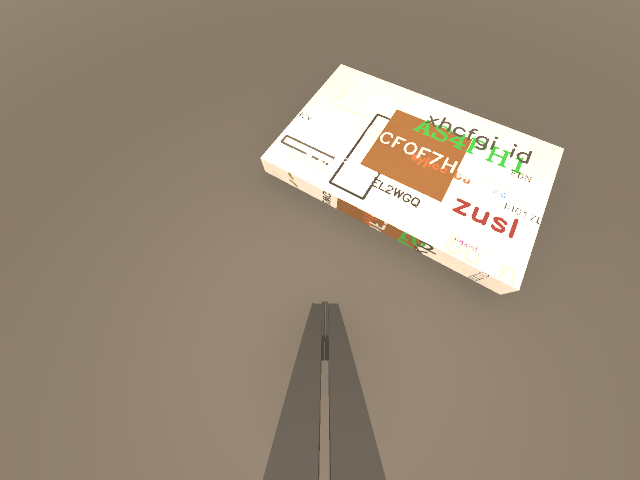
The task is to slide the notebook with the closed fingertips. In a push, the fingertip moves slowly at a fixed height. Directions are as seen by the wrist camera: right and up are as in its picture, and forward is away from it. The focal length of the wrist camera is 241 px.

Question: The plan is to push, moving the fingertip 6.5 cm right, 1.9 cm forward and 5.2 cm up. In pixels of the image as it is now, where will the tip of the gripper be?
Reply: (448, 200)

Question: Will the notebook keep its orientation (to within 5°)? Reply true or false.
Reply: false
